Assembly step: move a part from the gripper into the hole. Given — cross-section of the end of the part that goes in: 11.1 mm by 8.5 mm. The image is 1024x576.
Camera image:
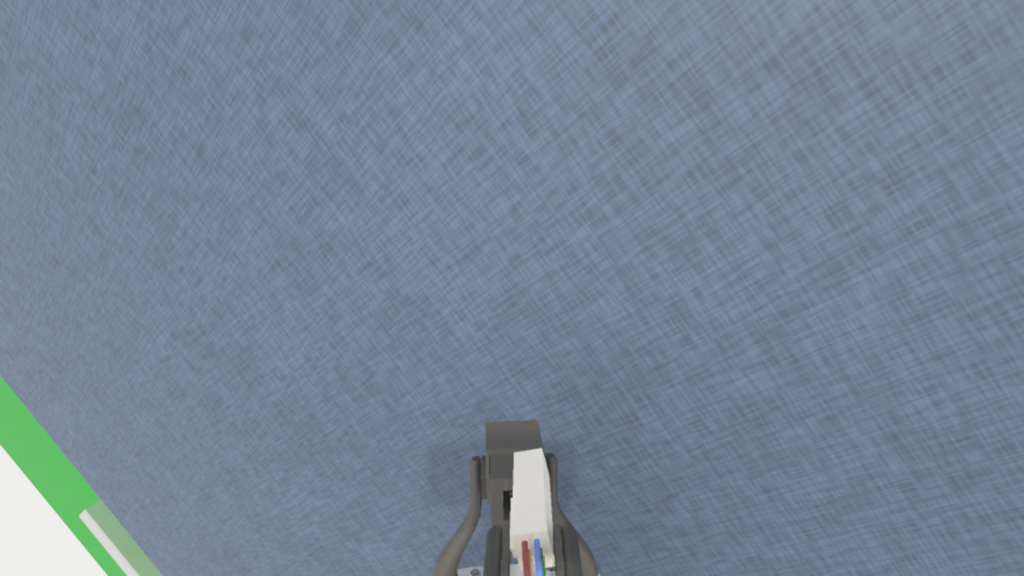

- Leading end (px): (531, 463)
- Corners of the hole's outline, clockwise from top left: (502, 490), (531, 489), (531, 519), (503, 520)
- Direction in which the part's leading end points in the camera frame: [0.02, -0.38, 0.92]
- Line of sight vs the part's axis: 44 degrees
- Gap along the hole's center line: 3 mm
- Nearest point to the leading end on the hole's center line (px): (517, 512)
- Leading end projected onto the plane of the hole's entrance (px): (530, 457)

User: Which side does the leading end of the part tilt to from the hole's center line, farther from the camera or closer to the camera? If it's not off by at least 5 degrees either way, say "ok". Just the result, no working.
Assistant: Closer

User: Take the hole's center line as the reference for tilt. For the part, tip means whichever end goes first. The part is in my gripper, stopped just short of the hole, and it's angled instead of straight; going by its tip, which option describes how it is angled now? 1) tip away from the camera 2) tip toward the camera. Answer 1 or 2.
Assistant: 2

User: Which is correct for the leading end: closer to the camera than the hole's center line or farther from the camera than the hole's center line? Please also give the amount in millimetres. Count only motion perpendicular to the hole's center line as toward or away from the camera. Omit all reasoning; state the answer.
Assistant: 17 mm closer

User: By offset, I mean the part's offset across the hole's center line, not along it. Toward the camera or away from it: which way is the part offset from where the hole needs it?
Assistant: Toward

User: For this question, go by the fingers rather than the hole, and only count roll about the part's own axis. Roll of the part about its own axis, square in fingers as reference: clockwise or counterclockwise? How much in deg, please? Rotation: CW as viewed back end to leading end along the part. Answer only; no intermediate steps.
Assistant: 11 degrees counterclockwise

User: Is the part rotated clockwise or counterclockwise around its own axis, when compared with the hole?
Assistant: Counterclockwise

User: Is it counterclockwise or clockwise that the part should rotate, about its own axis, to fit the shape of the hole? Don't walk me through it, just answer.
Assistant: Clockwise

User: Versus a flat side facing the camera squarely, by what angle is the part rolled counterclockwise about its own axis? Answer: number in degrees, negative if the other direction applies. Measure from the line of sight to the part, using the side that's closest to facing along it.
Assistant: 11

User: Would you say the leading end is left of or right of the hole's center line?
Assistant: Right

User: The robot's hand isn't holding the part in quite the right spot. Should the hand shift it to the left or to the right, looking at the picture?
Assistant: It should shift it to the left.

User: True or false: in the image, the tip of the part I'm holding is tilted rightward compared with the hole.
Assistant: True
